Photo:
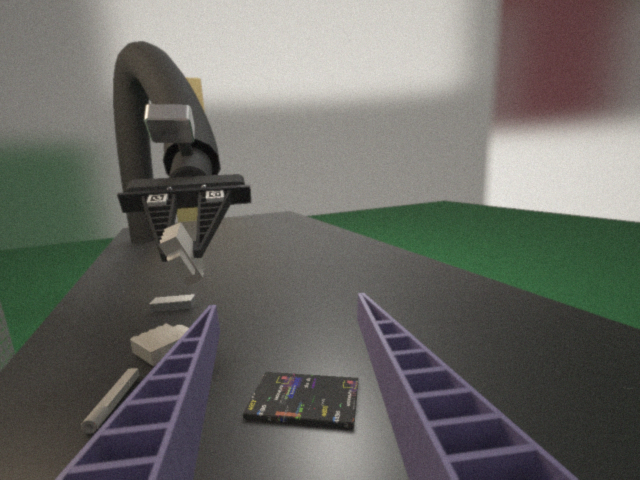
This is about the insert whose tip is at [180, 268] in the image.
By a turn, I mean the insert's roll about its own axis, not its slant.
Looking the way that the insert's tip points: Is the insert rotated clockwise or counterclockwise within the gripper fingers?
clockwise
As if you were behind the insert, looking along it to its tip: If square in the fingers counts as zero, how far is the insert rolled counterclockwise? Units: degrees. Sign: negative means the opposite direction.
-21
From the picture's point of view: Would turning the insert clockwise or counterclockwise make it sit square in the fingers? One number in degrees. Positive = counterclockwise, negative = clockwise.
-21
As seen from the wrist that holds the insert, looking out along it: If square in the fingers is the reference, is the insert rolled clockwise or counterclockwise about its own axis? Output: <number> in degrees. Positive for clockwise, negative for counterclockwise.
+21
